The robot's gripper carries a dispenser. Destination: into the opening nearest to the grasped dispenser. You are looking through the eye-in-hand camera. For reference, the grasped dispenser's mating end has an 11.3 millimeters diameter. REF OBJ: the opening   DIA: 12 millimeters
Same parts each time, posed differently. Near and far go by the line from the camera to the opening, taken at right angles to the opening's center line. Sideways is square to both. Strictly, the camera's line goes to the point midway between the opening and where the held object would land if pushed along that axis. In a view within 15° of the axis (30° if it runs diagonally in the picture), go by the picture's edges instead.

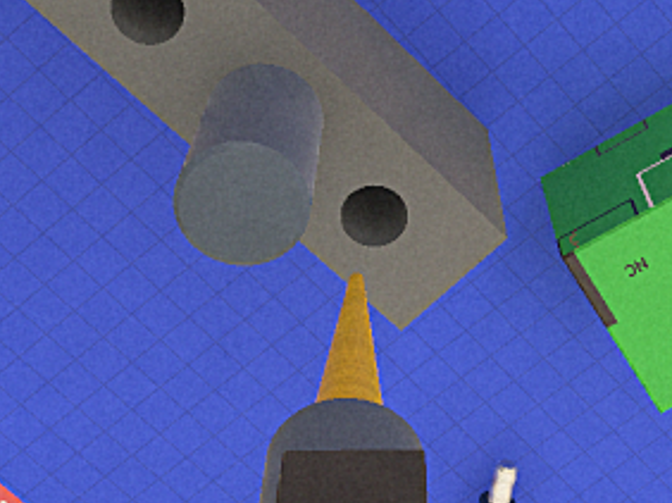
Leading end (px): [356, 278]
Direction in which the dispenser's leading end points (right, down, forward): [-0.06, -0.37, 0.93]
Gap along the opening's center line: 23.6 mm

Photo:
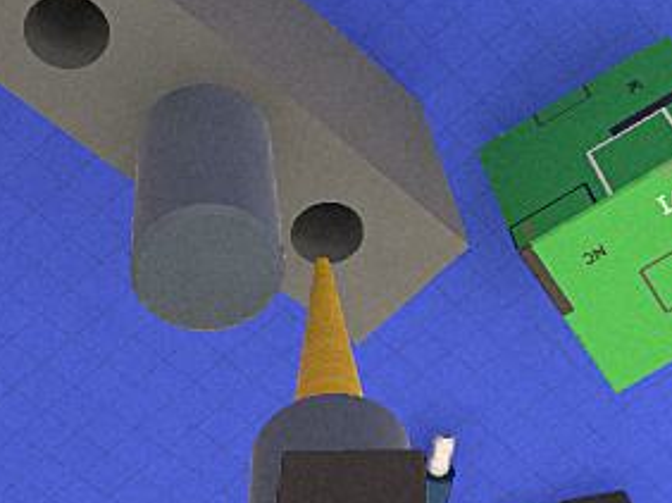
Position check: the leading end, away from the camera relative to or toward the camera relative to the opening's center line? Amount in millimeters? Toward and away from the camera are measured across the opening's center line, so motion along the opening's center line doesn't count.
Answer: Away, 0.8 mm
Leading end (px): [322, 263]
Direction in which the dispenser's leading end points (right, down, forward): [-0.13, -0.40, 0.91]
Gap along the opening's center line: 7.1 mm

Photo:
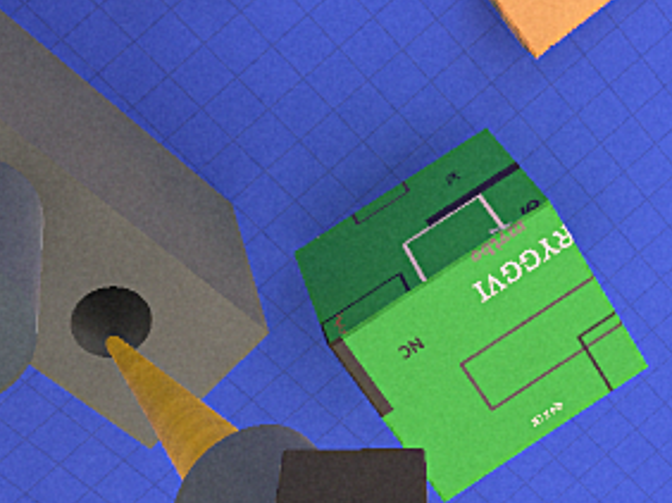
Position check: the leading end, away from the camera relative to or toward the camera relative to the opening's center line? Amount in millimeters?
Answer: Away, 2.8 mm
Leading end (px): [112, 342]
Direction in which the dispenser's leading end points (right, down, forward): [-0.55, -0.26, 0.79]
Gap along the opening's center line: 1.3 mm

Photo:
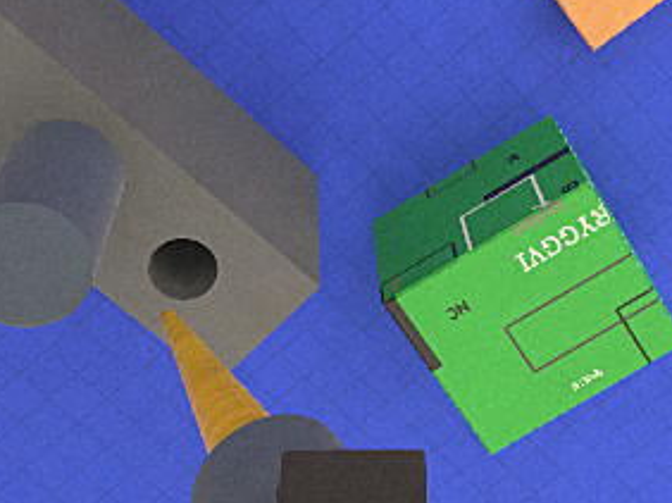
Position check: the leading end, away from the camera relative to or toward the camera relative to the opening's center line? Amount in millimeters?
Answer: Toward, 5.4 mm
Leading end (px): [167, 315]
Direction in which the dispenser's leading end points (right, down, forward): [-0.45, -0.31, 0.84]
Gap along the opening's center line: 27.7 mm

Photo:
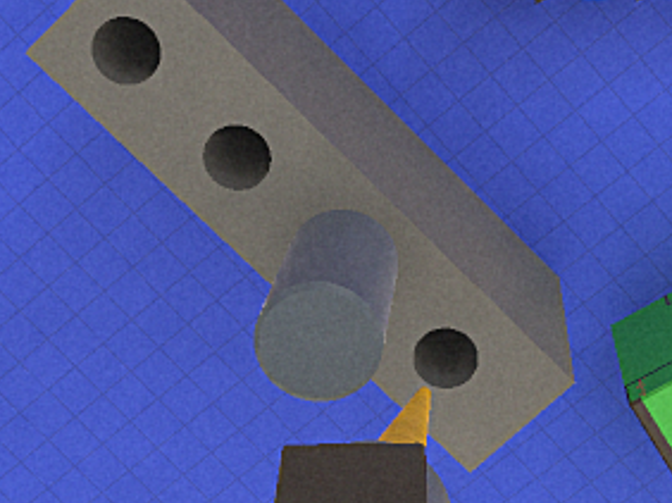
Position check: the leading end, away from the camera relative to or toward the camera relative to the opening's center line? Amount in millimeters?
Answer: Toward, 4.6 mm
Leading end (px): [424, 393]
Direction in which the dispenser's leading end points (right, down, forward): [0.08, -0.12, 0.99]
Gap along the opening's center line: 24.5 mm

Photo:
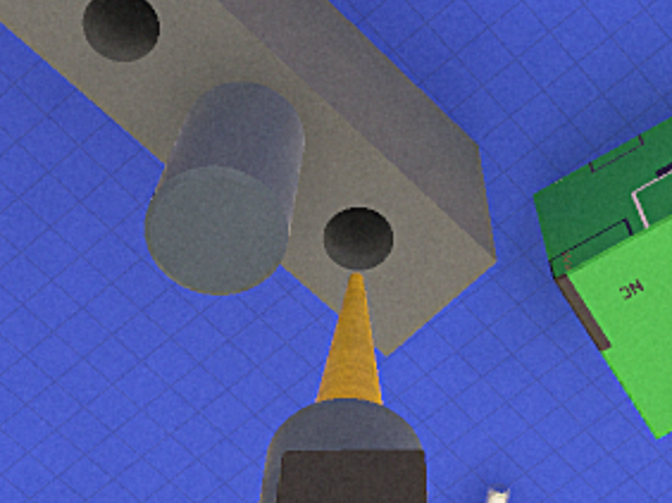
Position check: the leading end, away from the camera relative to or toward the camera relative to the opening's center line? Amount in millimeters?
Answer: 0.0 mm
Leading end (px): [356, 278]
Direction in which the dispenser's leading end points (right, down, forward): [-0.06, -0.37, 0.93]
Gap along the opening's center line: 14.5 mm

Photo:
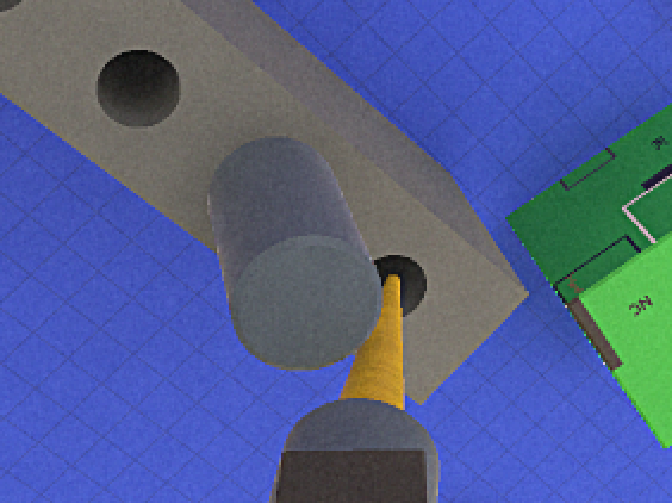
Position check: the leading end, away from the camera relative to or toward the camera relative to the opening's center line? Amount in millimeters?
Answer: Toward, 2.8 mm
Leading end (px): [393, 281]
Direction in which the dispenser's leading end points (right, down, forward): [0.02, -0.36, 0.93]
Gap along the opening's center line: 3.0 mm
